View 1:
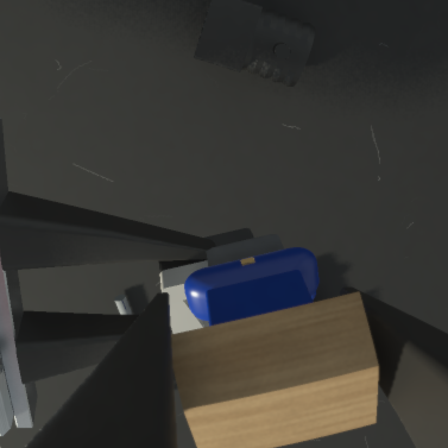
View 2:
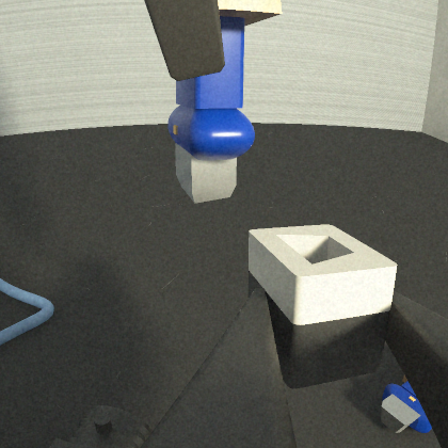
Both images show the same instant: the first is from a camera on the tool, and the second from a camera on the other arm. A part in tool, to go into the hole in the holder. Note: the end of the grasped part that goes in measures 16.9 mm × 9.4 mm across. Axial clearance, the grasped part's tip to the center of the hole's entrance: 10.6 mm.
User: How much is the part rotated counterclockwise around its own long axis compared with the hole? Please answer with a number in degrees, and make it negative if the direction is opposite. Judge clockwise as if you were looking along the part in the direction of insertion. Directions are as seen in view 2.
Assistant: 2
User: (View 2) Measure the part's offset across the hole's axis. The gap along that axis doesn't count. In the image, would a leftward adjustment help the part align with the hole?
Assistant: No
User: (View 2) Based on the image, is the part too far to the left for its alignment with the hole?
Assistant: Yes
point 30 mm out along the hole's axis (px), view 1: (240, 382)
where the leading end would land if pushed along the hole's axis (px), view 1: (236, 234)
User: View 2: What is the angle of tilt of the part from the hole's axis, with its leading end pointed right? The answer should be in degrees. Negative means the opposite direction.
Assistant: -1
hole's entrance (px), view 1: (221, 308)
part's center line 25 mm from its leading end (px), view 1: (261, 318)
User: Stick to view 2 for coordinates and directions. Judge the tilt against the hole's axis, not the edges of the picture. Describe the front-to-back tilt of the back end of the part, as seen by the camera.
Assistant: Leaning toward the camera
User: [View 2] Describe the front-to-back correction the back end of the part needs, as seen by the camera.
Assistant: Leaning away from the camera
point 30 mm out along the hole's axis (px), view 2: (323, 98)
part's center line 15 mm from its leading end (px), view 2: (206, 119)
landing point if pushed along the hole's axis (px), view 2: (207, 242)
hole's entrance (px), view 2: (317, 245)
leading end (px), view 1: (244, 254)
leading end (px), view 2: (206, 193)
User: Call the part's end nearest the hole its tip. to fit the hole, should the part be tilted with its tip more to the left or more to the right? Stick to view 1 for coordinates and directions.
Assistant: left
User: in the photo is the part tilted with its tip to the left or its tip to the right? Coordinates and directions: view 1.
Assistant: right
